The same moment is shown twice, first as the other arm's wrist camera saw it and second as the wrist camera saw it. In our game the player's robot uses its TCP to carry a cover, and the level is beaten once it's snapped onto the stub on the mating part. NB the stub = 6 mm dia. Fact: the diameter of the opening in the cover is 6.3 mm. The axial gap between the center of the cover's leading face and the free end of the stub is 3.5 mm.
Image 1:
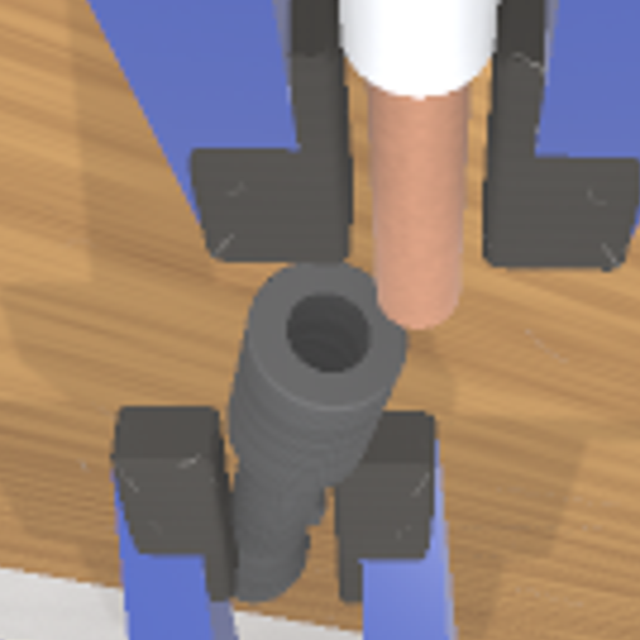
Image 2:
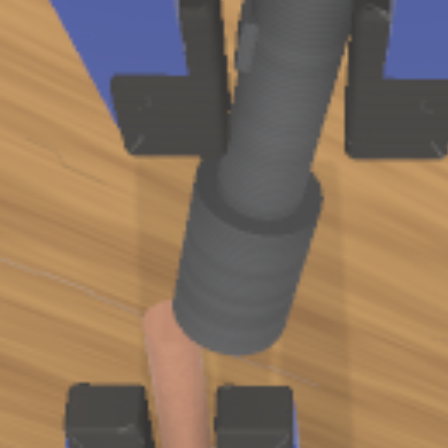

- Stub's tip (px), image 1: (418, 290)
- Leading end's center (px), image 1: (328, 332)
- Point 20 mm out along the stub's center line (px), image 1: (418, 408)
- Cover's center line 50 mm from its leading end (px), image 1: (256, 547)
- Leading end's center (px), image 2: (229, 312)
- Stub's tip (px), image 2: (170, 321)
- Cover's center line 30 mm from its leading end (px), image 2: (287, 73)
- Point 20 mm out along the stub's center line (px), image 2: (151, 179)
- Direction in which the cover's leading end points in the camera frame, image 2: [-0.22, 0.51, 0.83]
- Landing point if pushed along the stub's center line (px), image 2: (230, 334)
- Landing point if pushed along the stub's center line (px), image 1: (326, 309)

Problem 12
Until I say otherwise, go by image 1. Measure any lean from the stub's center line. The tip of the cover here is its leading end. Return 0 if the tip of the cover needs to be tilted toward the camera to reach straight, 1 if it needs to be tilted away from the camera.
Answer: 1

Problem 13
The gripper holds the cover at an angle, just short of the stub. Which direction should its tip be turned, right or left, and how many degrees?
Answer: Left, 12 degrees

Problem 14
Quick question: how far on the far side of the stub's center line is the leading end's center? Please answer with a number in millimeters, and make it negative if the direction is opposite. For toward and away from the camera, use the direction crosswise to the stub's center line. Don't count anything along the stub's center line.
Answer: -1.1

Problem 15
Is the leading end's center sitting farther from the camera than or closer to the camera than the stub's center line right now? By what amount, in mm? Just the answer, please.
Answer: Closer, 1.1 mm

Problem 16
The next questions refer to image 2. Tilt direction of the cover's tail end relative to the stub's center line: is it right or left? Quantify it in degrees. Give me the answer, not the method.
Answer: Right, 12°

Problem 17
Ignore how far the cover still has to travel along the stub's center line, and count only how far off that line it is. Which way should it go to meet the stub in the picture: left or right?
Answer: Left
